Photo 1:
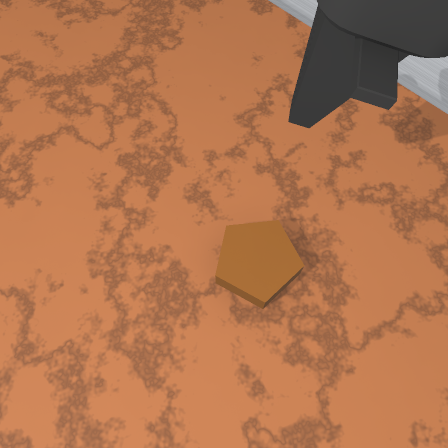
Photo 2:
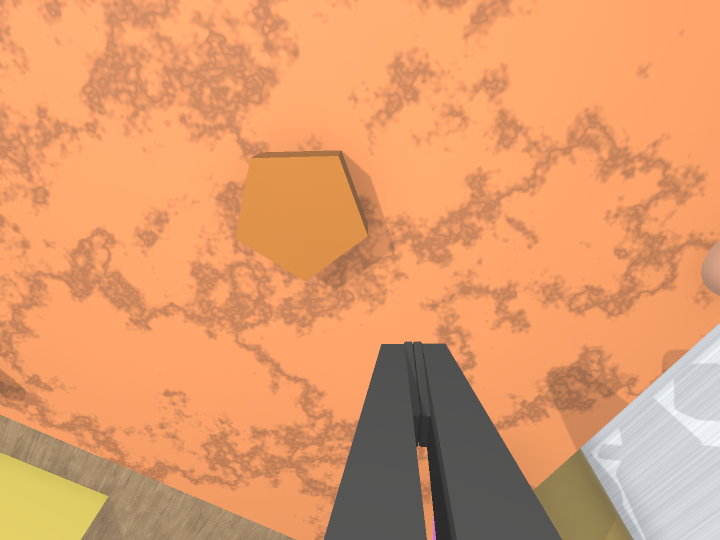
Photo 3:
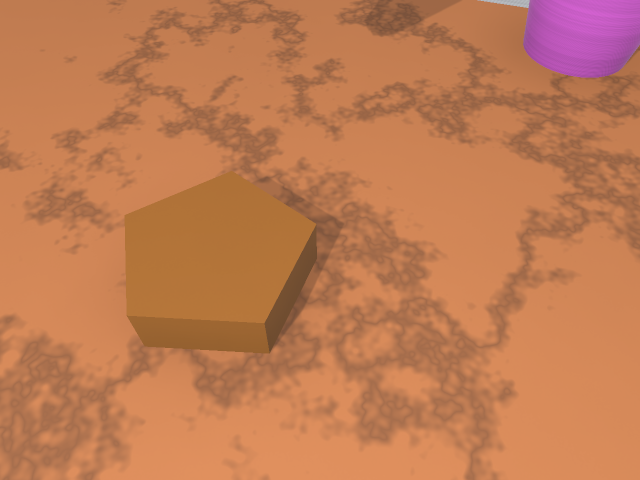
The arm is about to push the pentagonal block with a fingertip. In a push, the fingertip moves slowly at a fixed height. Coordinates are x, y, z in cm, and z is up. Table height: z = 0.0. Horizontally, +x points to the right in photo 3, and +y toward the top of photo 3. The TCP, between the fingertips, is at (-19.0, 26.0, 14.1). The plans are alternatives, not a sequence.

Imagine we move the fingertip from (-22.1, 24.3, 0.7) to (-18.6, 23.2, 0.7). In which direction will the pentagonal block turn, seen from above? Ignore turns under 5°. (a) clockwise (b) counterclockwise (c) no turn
a

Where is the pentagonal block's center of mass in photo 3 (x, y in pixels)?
(218, 262)

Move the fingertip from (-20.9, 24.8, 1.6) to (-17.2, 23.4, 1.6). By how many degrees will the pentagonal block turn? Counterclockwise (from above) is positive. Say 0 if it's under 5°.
-37

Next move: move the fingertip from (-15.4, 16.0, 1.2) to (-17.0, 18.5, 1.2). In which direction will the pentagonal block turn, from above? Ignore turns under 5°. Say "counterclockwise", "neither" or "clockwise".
neither

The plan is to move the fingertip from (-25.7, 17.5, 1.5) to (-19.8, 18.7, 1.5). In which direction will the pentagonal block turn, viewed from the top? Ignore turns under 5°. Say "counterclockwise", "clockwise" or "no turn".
counterclockwise

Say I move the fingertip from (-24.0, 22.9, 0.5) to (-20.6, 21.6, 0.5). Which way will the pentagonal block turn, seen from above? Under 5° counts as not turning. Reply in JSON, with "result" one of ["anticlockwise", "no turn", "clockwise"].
{"result": "no turn"}

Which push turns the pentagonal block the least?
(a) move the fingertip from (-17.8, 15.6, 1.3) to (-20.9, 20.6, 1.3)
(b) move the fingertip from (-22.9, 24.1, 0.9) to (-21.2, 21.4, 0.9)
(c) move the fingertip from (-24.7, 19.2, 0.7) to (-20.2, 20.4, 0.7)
(c)

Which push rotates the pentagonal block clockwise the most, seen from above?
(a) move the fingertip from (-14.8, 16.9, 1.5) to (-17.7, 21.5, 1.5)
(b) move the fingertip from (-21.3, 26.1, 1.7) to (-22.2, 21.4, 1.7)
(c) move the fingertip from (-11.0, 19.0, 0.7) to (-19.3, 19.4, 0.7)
(c)
